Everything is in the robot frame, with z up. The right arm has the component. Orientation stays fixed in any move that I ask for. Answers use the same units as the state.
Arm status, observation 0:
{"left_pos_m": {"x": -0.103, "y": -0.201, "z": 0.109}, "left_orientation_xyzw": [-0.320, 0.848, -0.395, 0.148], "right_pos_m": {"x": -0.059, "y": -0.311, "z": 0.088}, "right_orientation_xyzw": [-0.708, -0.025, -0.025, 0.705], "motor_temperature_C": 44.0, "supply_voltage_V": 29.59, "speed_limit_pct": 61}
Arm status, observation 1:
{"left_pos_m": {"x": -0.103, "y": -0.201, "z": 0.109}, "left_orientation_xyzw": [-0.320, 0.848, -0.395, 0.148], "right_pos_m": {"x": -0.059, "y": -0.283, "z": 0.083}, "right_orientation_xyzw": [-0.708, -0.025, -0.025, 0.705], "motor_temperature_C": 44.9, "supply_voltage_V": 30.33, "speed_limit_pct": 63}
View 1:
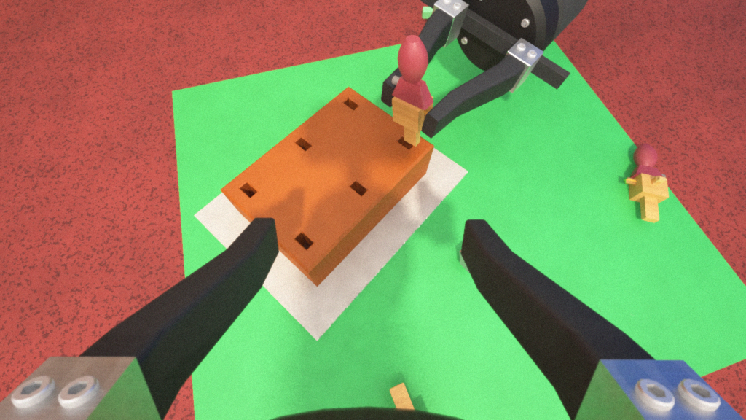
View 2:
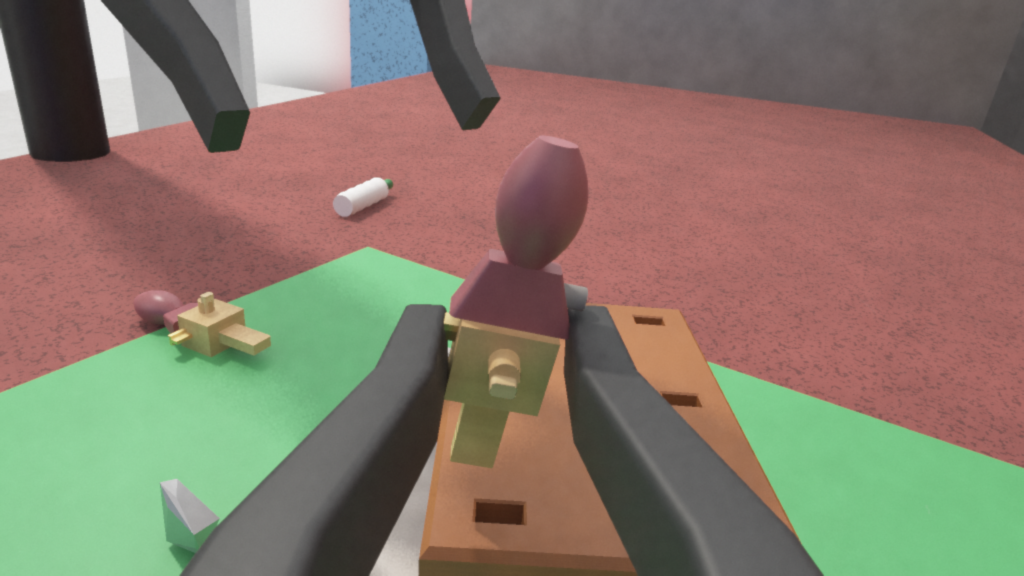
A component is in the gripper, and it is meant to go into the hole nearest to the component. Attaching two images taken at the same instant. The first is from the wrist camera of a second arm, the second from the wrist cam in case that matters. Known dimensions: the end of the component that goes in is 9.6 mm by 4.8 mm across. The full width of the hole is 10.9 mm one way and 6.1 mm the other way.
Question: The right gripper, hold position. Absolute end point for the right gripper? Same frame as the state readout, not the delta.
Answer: {"x": -0.059, "y": -0.283, "z": 0.083}
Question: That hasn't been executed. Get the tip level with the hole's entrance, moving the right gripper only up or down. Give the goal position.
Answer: {"x": -0.059, "y": -0.283, "z": 0.072}
